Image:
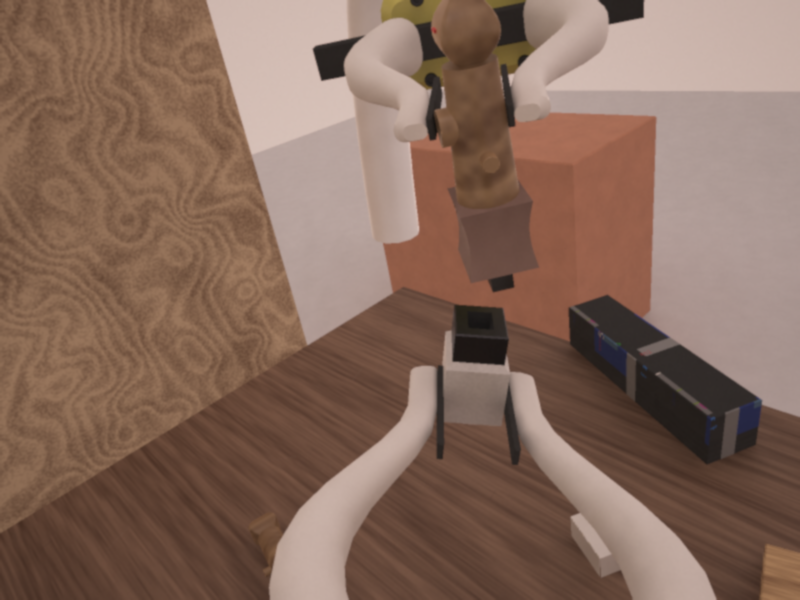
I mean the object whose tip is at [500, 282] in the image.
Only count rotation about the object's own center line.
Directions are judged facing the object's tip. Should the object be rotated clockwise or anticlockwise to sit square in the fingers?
anticlockwise
